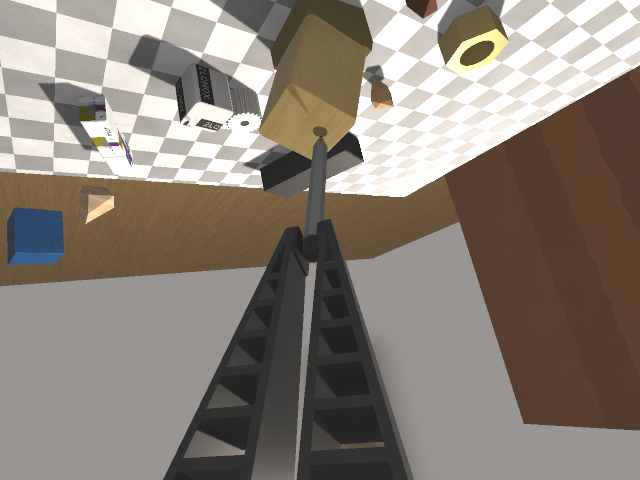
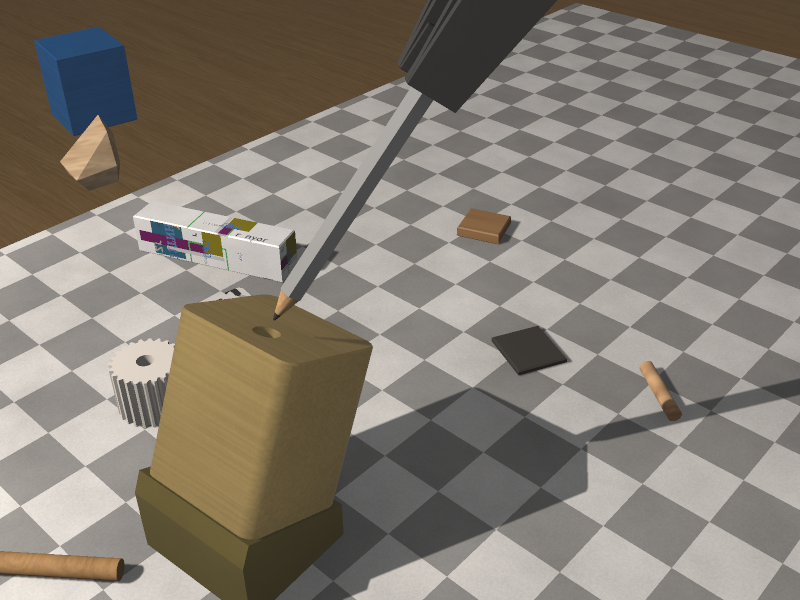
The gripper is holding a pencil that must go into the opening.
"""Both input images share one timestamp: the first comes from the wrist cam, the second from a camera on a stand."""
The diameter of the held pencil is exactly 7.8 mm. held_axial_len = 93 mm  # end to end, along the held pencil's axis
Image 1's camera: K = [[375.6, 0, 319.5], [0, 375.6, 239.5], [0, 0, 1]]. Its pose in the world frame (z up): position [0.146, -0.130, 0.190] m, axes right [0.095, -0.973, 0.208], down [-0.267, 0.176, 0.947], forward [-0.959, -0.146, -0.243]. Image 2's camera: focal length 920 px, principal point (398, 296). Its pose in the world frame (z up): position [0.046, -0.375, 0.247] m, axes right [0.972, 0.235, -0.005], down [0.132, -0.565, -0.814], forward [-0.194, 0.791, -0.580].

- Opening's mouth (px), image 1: (320, 131)
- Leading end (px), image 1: (321, 136)
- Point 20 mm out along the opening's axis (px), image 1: (314, 159)
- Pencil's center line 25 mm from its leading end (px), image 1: (319, 160)
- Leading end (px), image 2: (274, 319)
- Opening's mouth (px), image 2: (266, 332)
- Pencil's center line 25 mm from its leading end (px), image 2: (316, 254)
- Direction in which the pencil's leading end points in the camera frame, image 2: [-0.54, 0.76, 0.37]
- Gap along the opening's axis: 5 mm
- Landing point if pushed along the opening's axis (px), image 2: (270, 334)
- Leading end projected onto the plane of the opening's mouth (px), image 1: (322, 130)

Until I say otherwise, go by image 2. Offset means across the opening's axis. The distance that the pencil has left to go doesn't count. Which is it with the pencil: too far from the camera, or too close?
Too close to the camera, 2 mm.

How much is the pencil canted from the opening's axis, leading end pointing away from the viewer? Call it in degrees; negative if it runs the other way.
10

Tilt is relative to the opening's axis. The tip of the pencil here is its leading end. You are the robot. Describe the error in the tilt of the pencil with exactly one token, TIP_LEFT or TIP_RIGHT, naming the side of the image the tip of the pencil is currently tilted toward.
TIP_LEFT

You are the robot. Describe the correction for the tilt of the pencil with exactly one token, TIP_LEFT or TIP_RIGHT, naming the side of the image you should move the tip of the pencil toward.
TIP_RIGHT

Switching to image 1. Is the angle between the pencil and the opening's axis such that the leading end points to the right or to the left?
Left
